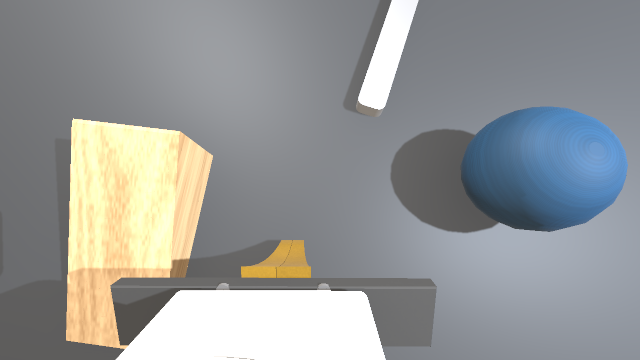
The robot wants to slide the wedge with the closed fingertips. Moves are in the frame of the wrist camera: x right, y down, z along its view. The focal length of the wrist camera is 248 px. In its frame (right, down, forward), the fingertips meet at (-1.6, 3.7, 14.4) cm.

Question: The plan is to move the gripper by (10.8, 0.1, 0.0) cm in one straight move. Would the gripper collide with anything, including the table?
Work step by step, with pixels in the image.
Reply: Path of the gripper's tip: (293, 243) to (478, 245)
Height above the table: 0.9 cm to 0.9 cm
Nothing is in the way.
Answer: No

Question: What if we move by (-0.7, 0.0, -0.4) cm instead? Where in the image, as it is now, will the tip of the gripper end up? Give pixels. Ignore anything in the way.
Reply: (280, 244)

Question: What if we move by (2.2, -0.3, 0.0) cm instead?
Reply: (331, 237)
